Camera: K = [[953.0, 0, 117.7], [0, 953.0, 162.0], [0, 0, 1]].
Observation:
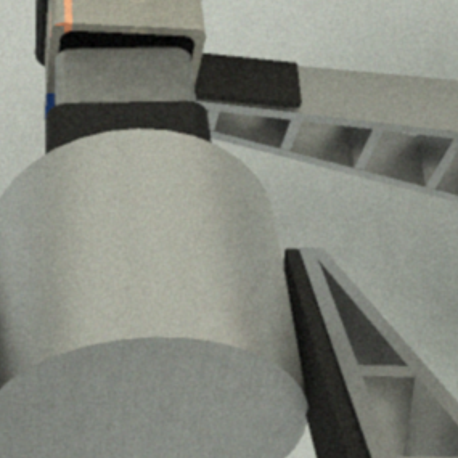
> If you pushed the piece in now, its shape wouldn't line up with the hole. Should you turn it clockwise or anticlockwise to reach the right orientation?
Turn it clockwise.
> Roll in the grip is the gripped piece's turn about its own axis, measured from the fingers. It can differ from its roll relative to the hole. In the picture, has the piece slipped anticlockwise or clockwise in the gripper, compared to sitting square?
clockwise
